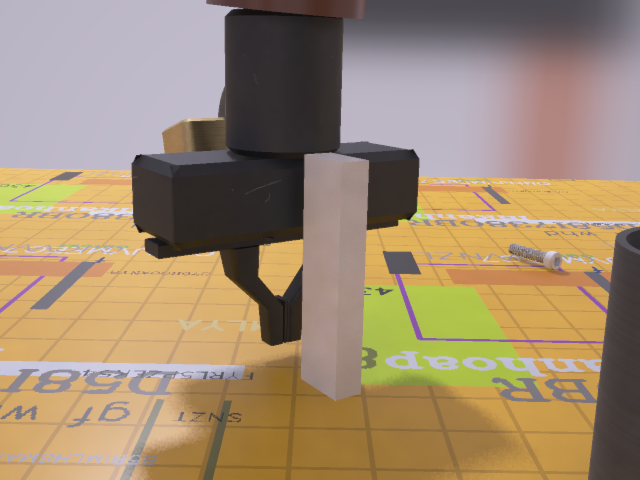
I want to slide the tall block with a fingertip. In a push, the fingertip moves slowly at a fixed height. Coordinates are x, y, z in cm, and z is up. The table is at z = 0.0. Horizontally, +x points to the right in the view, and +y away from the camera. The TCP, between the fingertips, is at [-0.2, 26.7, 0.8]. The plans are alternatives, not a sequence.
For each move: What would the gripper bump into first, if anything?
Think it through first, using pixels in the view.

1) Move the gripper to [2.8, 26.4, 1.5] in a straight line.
Path of the gripper's tip: [281, 339] to [343, 328]
Height above the table: 0.8 cm to 1.5 cm
After 0.4 cm, the body of the gripper hits the tall block at [331, 152].
Answer: The tall block

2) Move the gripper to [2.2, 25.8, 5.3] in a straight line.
Path of the gripper's tip: [281, 339] to [334, 252]
Height above the table: 0.8 cm to 5.3 cm
After 1.3 cm, the body of the gripper hits the tall block at [304, 154].
Answer: The tall block

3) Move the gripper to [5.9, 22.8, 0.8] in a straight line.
Path of the gripper's tip: [281, 339] to [419, 376]
Height above the table: 0.8 cm to 0.8 cm
After 0.3 cm, the body of the gripper hits the tall block at [323, 153].
Answer: The tall block
